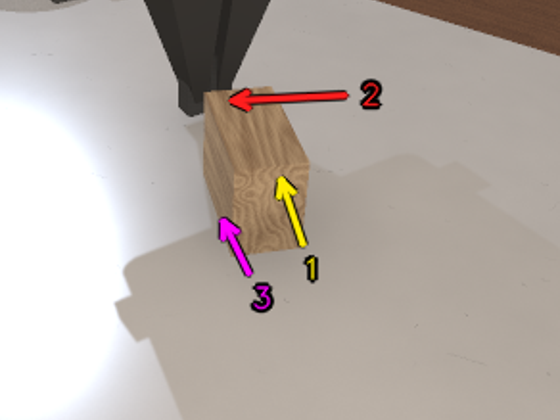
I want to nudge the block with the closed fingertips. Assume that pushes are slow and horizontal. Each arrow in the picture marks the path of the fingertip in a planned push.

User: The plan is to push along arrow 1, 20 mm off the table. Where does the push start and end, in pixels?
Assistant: From (302, 244) to (281, 180)

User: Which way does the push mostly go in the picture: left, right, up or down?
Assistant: up

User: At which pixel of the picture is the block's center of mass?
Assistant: (251, 168)

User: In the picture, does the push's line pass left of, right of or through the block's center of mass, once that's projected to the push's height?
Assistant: Right of it

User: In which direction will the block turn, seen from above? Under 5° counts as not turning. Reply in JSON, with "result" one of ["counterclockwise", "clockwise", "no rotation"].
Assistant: {"result": "counterclockwise"}
